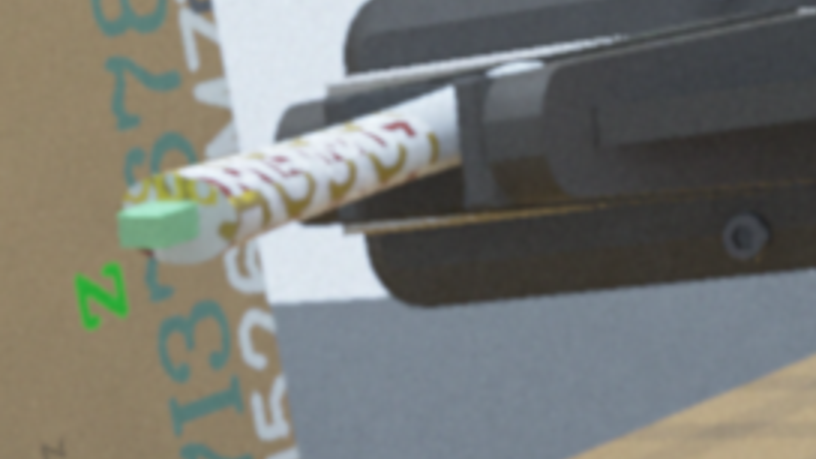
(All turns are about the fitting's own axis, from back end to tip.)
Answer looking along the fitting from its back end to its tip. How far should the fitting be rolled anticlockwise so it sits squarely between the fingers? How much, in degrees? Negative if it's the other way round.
-7

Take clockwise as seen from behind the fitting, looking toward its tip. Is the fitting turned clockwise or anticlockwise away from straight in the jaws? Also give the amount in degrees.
7 degrees anticlockwise
